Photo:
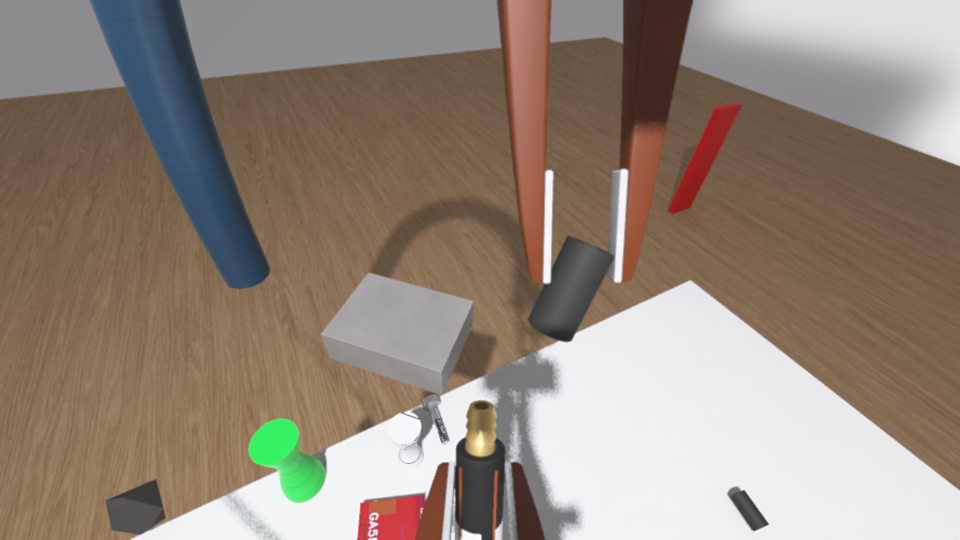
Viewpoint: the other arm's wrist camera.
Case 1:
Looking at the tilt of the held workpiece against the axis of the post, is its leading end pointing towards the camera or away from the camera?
Away
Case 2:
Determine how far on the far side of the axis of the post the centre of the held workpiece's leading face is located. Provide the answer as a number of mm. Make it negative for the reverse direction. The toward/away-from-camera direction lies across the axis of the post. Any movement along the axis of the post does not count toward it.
-1
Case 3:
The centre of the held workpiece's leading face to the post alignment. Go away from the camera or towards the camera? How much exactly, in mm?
1 mm away
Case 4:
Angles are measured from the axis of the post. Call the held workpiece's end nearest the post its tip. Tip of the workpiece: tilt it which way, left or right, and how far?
21.7° to the right
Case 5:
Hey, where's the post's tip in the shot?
(481,405)
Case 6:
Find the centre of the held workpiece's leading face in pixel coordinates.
(549,329)
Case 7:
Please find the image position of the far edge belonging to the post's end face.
(482,400)
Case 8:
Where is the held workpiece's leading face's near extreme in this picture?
(551,338)
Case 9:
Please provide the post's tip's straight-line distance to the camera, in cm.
14.1 cm
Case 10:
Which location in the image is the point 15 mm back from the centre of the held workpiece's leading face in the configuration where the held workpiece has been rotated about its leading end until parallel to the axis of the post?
(552,284)
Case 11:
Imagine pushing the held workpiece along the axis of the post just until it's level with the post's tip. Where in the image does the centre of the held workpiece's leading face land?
(545,412)
